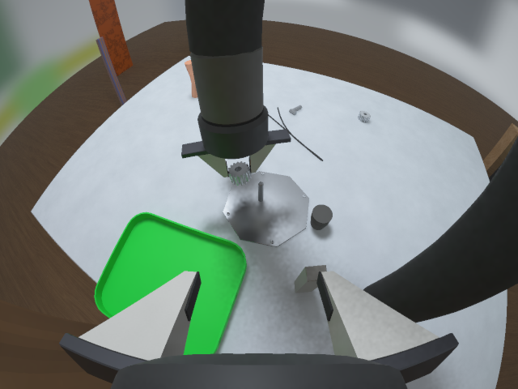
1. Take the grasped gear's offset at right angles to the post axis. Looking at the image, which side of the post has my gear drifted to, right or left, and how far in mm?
Left, 26.9 mm
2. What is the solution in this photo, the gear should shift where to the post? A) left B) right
B
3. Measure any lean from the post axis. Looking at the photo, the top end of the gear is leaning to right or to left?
left
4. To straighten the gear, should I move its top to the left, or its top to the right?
Top to the right
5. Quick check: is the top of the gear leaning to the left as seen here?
Yes.
